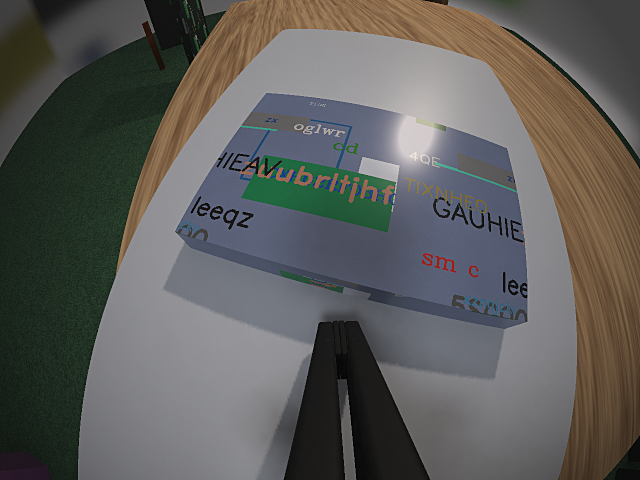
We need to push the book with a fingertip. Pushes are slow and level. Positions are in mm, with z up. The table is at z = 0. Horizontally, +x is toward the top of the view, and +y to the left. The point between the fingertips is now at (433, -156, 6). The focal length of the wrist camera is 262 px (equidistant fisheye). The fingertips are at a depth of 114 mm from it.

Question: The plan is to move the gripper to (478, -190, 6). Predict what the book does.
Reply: It slides, and turns counterclockwise by about 15° (seen from above).

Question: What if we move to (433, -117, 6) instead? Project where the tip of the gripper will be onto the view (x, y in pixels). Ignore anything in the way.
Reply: (255, 332)
